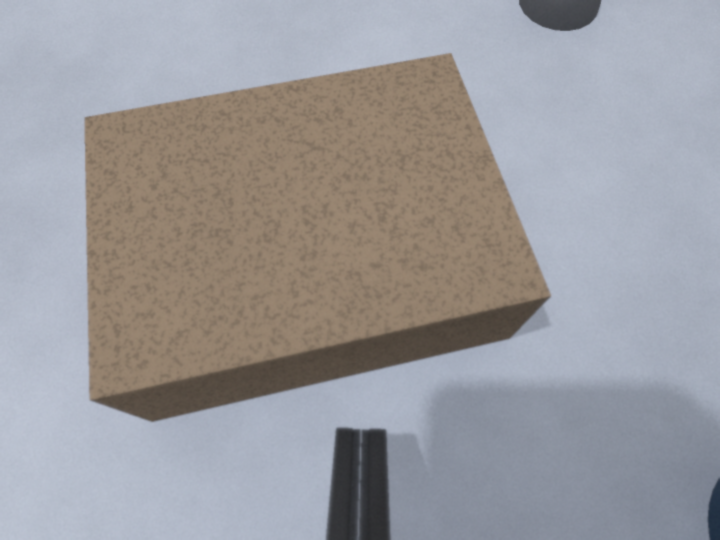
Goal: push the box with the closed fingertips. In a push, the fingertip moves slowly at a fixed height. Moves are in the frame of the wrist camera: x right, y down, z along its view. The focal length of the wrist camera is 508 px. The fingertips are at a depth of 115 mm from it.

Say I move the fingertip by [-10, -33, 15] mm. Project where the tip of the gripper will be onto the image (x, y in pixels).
[321, 295]

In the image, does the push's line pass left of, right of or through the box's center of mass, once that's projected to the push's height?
Through it

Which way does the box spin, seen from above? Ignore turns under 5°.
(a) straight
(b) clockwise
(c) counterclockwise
a

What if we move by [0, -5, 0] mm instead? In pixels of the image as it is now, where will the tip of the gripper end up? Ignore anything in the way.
[360, 422]

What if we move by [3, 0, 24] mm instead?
[373, 414]

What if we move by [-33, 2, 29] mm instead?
[244, 414]

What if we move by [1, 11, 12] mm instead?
[363, 471]

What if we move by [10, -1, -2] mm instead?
[407, 446]

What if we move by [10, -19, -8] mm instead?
[407, 370]
